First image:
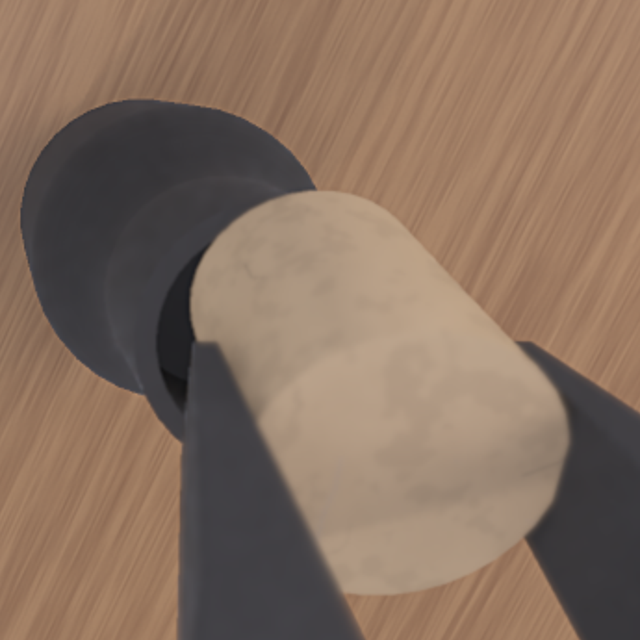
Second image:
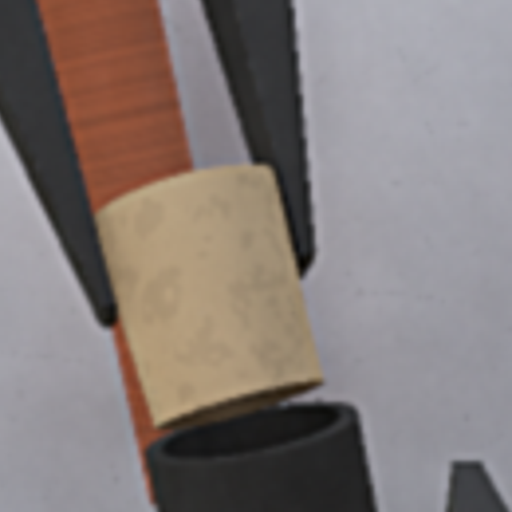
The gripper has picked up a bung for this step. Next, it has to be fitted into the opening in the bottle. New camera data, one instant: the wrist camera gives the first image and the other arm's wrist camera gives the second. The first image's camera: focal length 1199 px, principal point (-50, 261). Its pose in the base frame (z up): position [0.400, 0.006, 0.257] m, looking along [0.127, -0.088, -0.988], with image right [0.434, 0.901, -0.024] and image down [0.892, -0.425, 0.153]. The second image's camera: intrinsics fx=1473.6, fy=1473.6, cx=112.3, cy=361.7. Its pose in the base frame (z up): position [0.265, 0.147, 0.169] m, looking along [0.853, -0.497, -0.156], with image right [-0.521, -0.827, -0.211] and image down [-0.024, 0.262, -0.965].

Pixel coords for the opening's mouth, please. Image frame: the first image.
(275, 339)
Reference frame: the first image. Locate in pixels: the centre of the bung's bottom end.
(305, 295)
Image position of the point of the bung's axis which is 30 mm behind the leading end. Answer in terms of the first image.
(396, 460)
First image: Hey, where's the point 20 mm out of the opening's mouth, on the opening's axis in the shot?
(325, 383)
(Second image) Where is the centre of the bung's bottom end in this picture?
(239, 405)
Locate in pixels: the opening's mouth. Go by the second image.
(250, 430)
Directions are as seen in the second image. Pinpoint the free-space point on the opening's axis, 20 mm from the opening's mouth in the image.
(223, 300)
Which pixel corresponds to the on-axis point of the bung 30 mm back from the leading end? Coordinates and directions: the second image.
(184, 210)
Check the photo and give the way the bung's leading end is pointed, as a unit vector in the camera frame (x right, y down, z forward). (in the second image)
[0.26, 0.95, -0.16]
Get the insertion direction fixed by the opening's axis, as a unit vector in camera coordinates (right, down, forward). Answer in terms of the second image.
[0.21, 0.96, 0.16]
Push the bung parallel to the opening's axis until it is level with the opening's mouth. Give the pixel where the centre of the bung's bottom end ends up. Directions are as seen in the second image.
(247, 441)
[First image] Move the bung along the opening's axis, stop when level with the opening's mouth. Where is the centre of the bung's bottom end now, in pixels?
(293, 287)
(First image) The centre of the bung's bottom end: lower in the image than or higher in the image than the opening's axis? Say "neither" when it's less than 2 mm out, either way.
higher
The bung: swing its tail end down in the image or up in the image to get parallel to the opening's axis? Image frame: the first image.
up
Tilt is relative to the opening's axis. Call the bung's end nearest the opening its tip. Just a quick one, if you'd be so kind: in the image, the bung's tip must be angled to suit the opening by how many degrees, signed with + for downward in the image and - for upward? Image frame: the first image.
+18.2°
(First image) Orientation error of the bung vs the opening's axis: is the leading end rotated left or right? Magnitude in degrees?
left, 1.3°
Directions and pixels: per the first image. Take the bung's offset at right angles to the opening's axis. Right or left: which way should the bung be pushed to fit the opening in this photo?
It should be pushed to the left.
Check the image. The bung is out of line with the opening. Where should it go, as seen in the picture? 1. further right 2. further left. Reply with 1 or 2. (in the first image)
2
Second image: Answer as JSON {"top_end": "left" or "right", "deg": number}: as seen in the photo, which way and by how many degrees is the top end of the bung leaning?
{"top_end": "left", "deg": 4.2}
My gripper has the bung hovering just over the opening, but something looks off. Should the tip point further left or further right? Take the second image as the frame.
Further left.
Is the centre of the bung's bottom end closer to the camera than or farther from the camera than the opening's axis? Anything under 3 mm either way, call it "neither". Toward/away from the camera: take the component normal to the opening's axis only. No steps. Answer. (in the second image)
closer
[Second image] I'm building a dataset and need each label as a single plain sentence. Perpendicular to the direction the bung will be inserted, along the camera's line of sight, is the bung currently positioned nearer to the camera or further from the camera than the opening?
It is positioned nearer to the camera.
